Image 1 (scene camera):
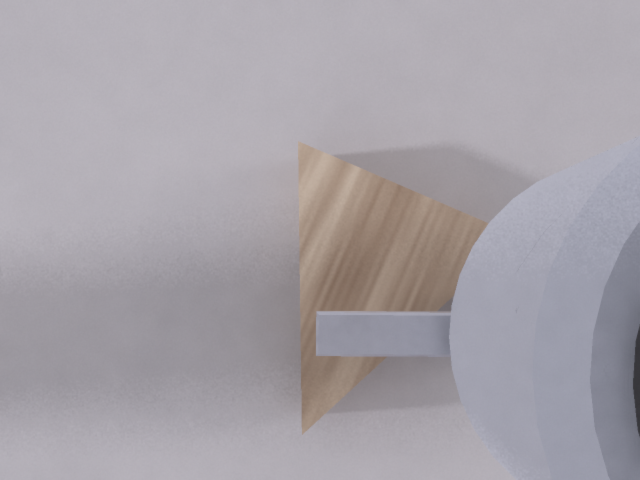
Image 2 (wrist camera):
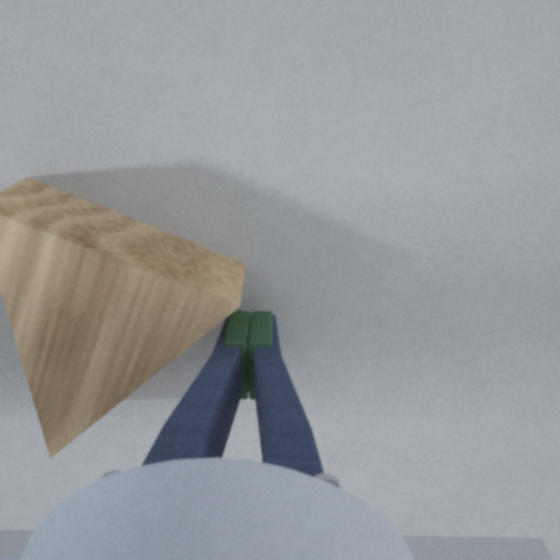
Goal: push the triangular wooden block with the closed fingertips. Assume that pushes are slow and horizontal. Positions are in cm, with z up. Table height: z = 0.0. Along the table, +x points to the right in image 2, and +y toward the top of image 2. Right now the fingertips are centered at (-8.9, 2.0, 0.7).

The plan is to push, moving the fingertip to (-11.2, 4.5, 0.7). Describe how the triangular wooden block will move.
It slides, and turns counterclockwise by about 35° (seen from above).

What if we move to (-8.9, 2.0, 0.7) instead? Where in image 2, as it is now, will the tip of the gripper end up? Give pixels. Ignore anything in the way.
(252, 338)

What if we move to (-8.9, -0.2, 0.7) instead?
(253, 392)

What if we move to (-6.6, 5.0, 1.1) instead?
(326, 259)

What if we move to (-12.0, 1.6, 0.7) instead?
(156, 347)
